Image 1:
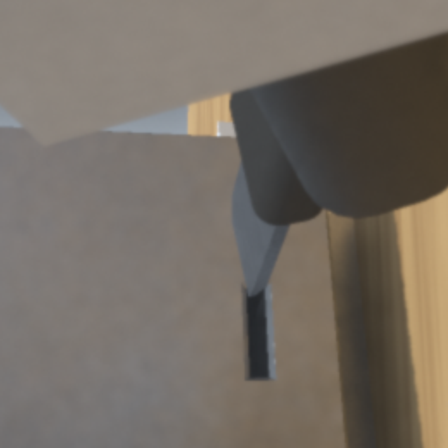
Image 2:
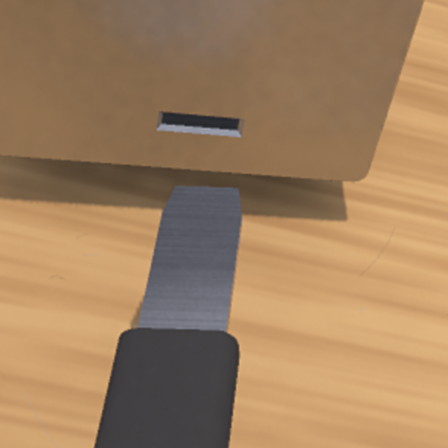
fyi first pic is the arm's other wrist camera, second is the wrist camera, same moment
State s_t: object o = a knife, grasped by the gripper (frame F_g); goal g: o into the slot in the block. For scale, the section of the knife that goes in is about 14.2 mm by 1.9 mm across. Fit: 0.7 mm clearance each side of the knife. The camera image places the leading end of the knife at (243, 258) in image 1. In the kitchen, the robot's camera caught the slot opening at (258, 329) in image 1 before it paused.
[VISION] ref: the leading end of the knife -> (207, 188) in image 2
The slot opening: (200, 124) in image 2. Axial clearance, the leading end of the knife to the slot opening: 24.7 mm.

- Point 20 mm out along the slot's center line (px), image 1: (281, 271)
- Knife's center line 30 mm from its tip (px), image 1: (268, 179)
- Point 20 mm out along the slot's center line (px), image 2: (204, 195)
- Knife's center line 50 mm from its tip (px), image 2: (170, 402)
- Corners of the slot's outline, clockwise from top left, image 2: (162, 114), (240, 121), (237, 133), (161, 127)
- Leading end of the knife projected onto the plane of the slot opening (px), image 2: (202, 99)
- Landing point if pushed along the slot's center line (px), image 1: (217, 333)
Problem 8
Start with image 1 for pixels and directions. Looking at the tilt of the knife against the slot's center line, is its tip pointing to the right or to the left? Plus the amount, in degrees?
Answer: 0°
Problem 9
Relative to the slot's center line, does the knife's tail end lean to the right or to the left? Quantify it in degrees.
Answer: 0°
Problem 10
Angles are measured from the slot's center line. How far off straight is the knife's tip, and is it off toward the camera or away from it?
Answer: 10°, away from the camera
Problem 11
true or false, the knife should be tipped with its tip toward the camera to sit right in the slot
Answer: true
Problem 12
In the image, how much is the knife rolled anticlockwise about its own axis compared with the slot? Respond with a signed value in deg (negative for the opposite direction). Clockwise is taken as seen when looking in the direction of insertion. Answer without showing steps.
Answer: 11
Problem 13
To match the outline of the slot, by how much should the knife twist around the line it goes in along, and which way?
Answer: Clockwise, 11°.
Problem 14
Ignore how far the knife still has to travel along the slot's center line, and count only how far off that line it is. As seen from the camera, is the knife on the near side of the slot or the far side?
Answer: near
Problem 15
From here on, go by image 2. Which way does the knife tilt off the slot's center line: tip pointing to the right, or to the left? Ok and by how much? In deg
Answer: Right, 9°
